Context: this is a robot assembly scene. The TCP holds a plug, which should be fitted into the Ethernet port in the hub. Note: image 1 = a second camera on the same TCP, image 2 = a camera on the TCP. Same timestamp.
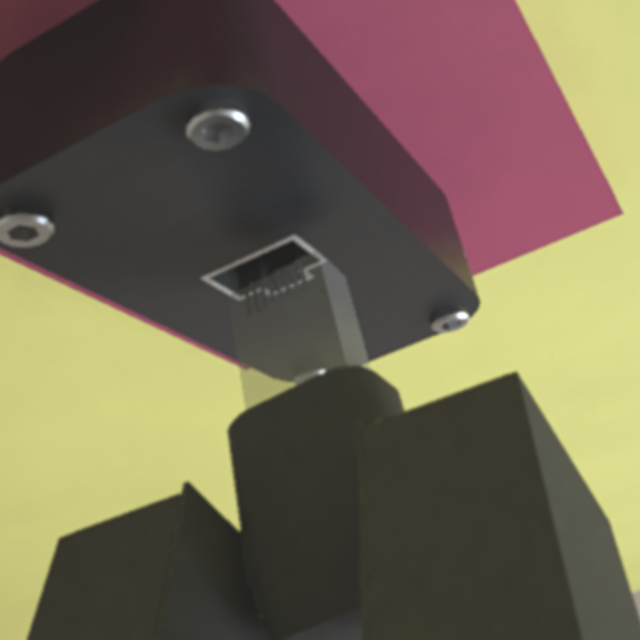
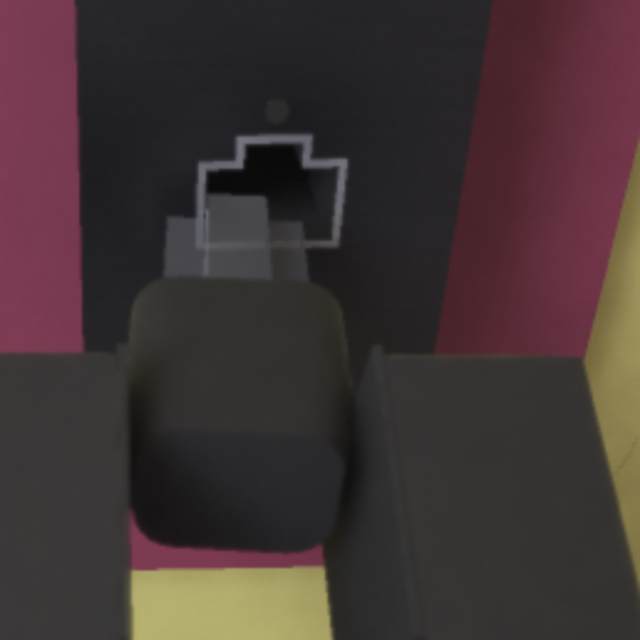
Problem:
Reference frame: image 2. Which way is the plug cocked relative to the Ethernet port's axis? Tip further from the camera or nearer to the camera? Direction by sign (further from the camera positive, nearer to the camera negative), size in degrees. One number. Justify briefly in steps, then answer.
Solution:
Tip at (231, 253)
30 mm back along its center line: (235, 454)
If it were straight, that would be at (273, 428)
The difference has a component of 15.4 px further from the camera
At about 12.1 px/mm, that's 15.4 / 12.1 = 1.3 mm
Its tail end leans asin(1.3 / 30) = 2° that way, so its tip points nearer to the camera
=> -2
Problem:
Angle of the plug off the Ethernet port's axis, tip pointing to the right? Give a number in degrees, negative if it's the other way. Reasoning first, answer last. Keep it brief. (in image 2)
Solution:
Tip at (231, 253)
30 mm back along its center line: (235, 454)
If it were straight, that would be at (273, 428)
The difference has a component of 44.3 px to the left
At about 14.45 px/mm, that's 44.3 / 14.45 = 3.1 mm
Its tail end leans asin(3.1 / 30) = 6° that way, so its tip points to the right
=> 6
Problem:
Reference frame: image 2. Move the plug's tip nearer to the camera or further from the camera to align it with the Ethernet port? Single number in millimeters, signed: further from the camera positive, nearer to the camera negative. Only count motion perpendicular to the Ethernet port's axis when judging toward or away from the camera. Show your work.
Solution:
Image 2: tip at (231, 253), Ethernet port at (269, 205)
Image 1: tip at (286, 284), Ethernet port at (265, 269)
Let g be the gap along the axis, d the offset away from image 2's camera, and s the offset to the right in image 2
s ≈ -4.3 mm
In image 2 it looks 2.7 mm out along the axis: 0.38 g + 0.92 d + 0.04 s = 2.7
In image 1 it looks 2.1 mm out along the axis: 0.87 g - 0.34 d + 0.36 s = 2.1
Solving: g = 4.7 mm, d = 1.2 mm
=> -1.2
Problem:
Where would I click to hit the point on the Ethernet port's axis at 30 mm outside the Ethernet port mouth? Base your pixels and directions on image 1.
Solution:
(305, 539)
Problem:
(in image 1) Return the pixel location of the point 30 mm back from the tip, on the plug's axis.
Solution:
(348, 568)
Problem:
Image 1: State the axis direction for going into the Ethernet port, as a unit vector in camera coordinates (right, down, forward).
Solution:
[-0.19, -0.77, 0.62]
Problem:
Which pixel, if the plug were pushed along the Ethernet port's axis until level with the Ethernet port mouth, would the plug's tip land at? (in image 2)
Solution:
(226, 232)
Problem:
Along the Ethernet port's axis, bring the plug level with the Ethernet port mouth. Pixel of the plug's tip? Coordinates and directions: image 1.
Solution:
(281, 249)
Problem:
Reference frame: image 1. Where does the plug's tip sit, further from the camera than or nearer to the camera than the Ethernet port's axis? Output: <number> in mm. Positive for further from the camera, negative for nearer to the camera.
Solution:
-4.0
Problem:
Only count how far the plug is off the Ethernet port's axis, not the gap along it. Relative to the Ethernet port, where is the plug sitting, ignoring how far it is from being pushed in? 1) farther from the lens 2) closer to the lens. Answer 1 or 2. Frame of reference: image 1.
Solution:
2
